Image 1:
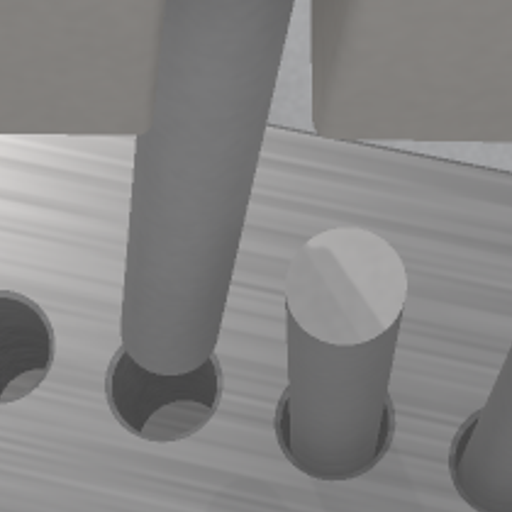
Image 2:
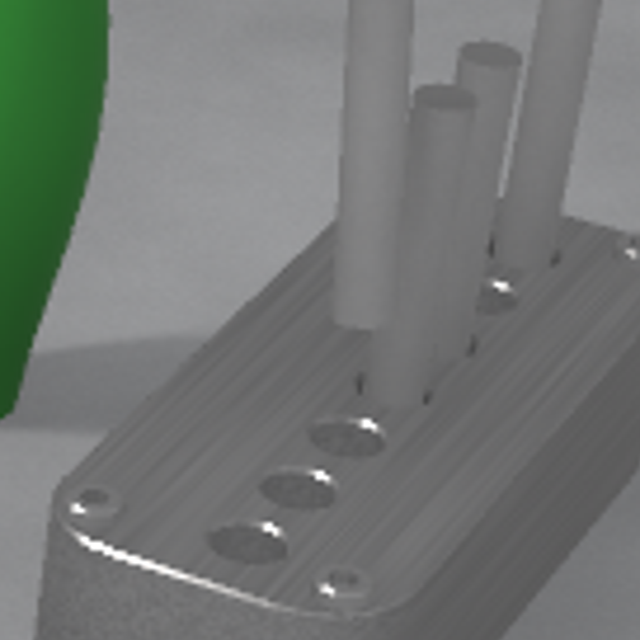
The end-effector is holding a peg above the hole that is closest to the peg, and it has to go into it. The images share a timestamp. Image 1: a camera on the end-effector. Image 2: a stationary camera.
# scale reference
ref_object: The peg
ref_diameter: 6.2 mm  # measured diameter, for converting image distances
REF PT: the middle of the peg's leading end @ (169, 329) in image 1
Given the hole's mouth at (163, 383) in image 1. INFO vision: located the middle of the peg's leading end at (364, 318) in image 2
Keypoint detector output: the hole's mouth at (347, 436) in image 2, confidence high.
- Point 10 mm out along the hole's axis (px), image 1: (151, 347)
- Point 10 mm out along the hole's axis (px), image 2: (362, 348)
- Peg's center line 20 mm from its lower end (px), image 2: (374, 120)
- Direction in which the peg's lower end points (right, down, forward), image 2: [0.03, 0.90, 0.42]
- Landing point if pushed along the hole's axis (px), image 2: (345, 429)
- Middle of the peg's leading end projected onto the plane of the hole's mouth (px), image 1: (182, 377)
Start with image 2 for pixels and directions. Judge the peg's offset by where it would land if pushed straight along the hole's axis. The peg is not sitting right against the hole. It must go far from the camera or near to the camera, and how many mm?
Near to the camera, by 1.4 mm.
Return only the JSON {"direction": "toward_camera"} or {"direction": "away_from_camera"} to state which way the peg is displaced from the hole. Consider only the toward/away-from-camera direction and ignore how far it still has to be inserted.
{"direction": "away_from_camera"}
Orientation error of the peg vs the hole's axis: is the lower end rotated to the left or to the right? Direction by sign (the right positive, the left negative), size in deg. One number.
+6
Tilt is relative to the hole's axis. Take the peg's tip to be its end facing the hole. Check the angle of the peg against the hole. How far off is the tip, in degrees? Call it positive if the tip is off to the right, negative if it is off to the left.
+6°
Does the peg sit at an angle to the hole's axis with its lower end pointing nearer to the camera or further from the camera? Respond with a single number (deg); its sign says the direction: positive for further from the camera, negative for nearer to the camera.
-8
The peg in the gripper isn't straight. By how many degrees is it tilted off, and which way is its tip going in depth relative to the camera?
8°, tip toward the camera
